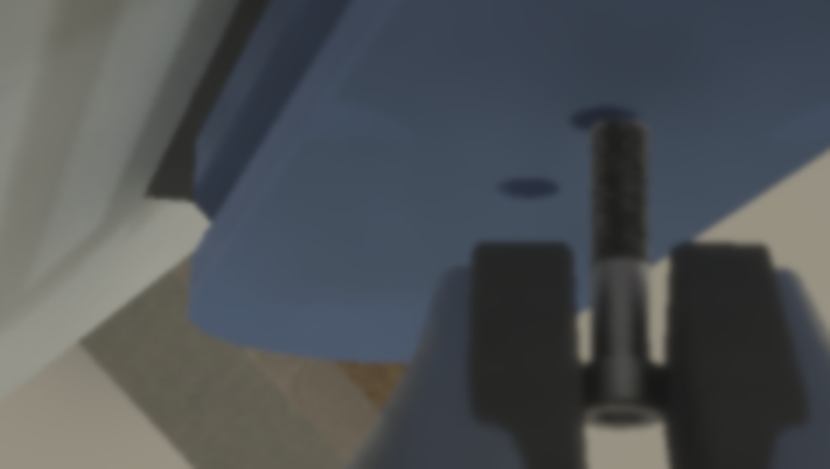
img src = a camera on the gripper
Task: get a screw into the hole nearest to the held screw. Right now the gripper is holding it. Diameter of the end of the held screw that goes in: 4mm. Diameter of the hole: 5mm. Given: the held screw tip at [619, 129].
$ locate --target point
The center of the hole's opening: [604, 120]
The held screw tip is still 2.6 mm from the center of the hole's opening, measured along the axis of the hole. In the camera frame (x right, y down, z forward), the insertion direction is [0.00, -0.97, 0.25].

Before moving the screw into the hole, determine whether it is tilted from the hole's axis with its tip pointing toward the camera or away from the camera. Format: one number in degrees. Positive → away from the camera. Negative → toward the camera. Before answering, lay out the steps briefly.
If it were straight, the screw would be seen about 69° from end-on
It's seen about 65° from end-on
Its tail end leans 69 - 65 = 4° toward the camera, so its tip points away from the camera
=> 4
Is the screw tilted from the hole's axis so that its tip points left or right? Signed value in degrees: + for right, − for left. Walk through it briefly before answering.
Tip at [619, 129]
20 mm back along its center line: [620, 418]
If it were straight, that would be at [623, 424]
The difference has a component of 3.3 px left
At about 15.78 px/mm, that's 3.3 / 15.78 = 0.2 mm
Its tail end leans asin(0.2 / 20) = 1° that way, so its tip points right
=> 1
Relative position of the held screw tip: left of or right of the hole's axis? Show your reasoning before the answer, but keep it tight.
Tip at [619, 129], hole at [604, 120]
Gap along the axis ≈ 2.6 mm
Pushed straight in, it lands at [619, 93]
Its miss has a component of 15.3 px right
Scale that way ≈ 14.65 px/mm
Offset = 15.3 / 14.65 = 1.0 mm
=> right
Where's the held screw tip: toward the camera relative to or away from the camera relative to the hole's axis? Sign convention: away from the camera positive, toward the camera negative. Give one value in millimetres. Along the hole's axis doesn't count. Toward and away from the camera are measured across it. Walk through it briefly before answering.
Tip at [619, 129], hole at [604, 120]
Gap along the axis ≈ 2.6 mm
Pushed straight in, it lands at [619, 93]
Its miss has a component of 27.0 px toward the camera
Scale that way ≈ 5.38 px/mm
Offset = 27.0 / 5.38 = 5.0 mm
=> -5.0
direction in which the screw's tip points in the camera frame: [0.01, -0.95, 0.32]
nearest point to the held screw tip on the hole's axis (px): [604, 155]
